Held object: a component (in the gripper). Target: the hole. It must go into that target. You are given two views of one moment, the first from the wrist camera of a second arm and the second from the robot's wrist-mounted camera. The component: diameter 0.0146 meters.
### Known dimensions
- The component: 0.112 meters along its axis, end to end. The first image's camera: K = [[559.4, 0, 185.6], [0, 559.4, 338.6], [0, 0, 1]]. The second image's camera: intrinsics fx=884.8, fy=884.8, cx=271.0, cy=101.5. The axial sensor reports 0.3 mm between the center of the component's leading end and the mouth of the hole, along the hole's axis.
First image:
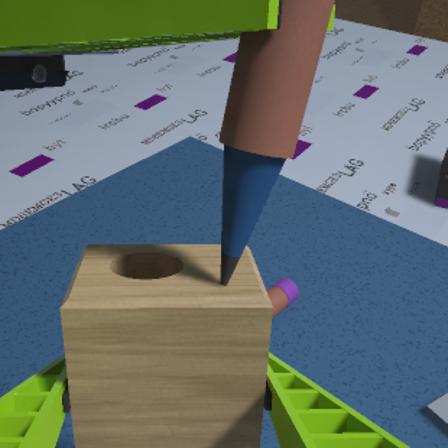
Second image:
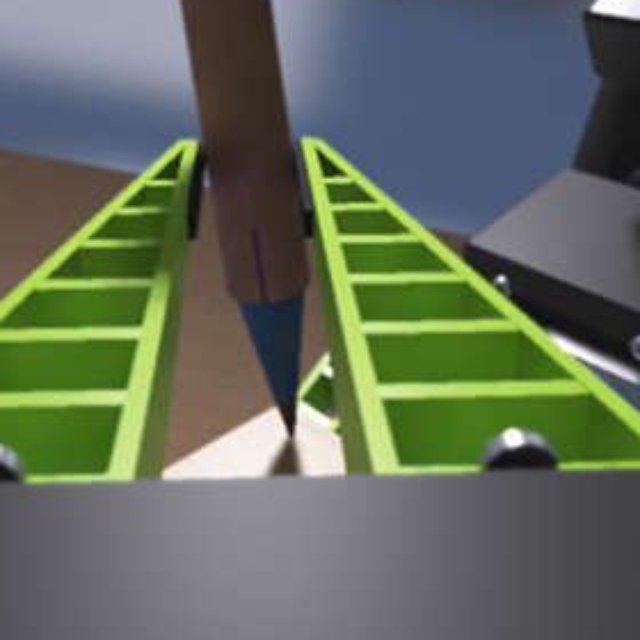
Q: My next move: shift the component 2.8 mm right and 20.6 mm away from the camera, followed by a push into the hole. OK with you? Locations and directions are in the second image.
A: No. That move goes the wrong way. Swing the component's tail end 8° right and 6° towards the camera, pivoting on its leading end. Shift the component 2.8 mm right and 20.6 mm towards the camera. Then slide it straight in.
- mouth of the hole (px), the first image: [147, 265]
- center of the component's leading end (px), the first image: [223, 284]
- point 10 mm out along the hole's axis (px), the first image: [146, 223]
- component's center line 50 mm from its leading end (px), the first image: [285, 21]
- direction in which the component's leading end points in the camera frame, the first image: [-0.19, 0.88, 0.44]
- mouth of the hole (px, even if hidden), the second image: [308, 523]
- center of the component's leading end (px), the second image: [291, 434]
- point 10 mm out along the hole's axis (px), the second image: [308, 469]
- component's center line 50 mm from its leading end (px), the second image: [250, 163]
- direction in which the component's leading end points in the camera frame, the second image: [0.14, 0.97, 0.18]
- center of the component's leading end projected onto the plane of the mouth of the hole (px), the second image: [291, 435]
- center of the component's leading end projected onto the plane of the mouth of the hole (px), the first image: [223, 285]
